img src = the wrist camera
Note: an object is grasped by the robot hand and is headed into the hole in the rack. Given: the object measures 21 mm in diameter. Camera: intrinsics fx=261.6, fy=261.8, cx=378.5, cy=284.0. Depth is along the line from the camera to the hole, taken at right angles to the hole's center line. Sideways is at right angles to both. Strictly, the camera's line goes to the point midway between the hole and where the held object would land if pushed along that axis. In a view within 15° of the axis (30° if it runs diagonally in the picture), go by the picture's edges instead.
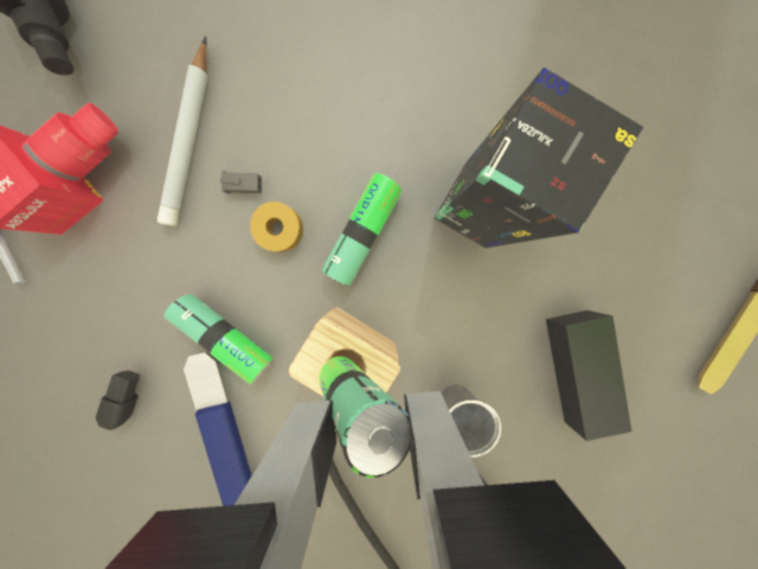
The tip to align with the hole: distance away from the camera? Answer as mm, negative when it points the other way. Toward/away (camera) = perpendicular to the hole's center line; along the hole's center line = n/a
-3.0
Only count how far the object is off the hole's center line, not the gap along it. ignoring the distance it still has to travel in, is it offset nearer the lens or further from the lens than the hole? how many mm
further from the lens, 3.0 mm
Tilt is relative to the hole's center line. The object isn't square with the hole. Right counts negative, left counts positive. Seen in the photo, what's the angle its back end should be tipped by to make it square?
15°
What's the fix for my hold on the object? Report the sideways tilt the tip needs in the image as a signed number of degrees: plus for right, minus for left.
15°
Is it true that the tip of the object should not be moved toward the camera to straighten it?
No
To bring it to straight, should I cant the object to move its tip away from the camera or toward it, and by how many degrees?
Tip toward the camera, 15°
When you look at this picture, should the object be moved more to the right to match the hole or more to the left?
right
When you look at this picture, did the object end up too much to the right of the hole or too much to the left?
left
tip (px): (338, 376)
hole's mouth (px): (345, 368)
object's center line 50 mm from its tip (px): (361, 412)
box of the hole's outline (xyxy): [326, 349, 364, 387]
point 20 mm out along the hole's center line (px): (339, 384)
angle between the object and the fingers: 21°
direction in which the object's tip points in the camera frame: [-0.31, 0.08, 0.95]
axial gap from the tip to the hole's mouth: 5.8 mm
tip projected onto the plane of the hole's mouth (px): (340, 372)
